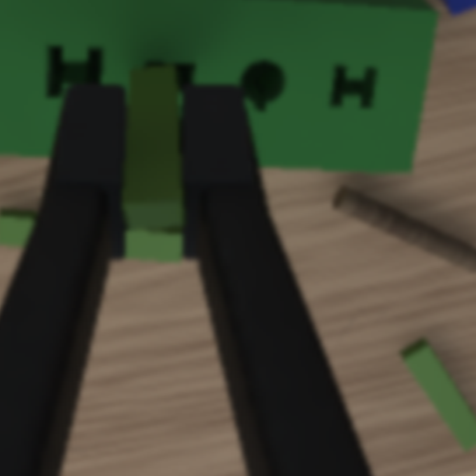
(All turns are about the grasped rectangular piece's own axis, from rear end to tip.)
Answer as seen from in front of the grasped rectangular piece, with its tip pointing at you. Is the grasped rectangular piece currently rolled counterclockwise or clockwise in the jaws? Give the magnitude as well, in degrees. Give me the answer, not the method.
Clockwise, 7°
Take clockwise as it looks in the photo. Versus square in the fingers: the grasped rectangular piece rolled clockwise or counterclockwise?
Counterclockwise
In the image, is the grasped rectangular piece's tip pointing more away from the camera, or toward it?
Away
